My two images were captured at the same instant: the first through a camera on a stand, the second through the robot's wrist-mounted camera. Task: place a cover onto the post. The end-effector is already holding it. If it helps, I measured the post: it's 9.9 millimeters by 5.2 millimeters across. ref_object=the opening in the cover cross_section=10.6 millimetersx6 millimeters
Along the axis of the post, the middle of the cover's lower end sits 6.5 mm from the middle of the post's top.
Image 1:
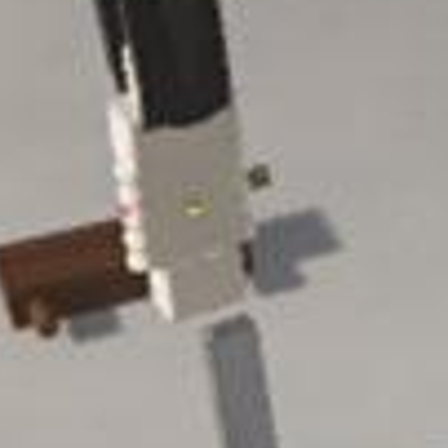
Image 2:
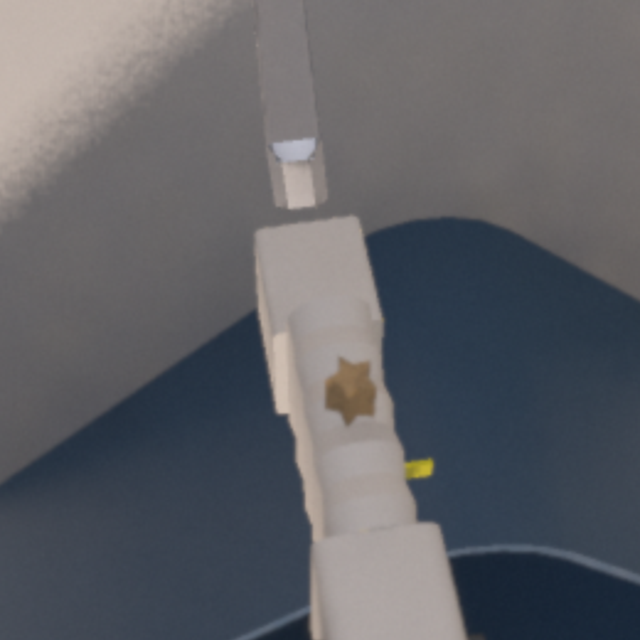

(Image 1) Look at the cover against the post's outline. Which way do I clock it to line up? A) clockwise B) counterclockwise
B
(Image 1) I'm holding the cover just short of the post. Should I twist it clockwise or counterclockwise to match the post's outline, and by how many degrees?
Counterclockwise, 4 degrees.
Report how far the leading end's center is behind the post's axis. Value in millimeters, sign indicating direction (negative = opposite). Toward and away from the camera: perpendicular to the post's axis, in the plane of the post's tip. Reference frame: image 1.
-1.4
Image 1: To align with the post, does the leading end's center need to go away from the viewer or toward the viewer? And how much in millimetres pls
away, 1.4 mm
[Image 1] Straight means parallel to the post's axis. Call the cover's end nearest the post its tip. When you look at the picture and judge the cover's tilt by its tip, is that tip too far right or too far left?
The tip is too far left.
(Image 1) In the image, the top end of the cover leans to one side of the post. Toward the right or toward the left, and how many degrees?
Toward the right, 2°
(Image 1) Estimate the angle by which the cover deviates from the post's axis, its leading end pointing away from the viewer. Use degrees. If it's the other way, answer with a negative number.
4
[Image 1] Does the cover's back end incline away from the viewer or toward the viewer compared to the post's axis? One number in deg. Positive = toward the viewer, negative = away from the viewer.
4
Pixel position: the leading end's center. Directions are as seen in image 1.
(200, 299)
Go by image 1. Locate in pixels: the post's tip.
(227, 322)
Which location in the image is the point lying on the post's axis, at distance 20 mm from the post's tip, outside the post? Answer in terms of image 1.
(211, 228)
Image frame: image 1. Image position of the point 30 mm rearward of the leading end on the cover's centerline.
(181, 160)
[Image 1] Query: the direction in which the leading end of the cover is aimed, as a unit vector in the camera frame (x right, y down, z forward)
[-0.01, 0.87, 0.50]
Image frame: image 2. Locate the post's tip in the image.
(298, 184)
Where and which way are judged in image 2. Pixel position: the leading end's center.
(306, 265)
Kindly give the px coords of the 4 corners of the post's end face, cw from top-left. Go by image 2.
(275, 159), (314, 154), (320, 208), (284, 212)
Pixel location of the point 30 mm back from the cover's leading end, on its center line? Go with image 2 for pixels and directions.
(365, 550)
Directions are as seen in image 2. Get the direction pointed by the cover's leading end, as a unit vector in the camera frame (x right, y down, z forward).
[-0.14, -0.85, 0.51]
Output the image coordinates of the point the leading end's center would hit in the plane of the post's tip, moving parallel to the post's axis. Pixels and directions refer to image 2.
(300, 211)
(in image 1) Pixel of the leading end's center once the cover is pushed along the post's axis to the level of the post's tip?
(205, 330)
